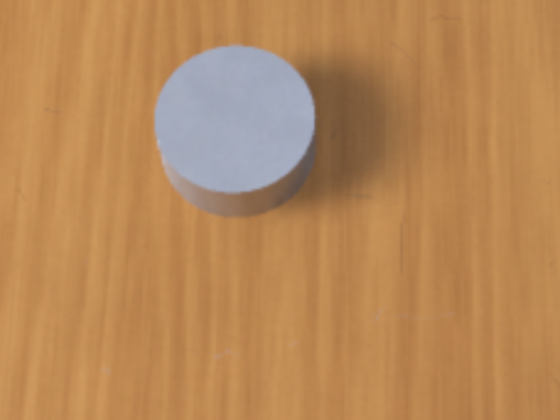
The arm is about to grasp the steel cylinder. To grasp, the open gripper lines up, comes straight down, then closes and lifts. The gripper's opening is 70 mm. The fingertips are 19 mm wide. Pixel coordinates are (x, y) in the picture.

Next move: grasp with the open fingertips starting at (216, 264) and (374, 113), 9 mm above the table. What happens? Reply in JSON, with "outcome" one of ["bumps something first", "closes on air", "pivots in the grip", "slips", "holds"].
{"outcome": "slips"}
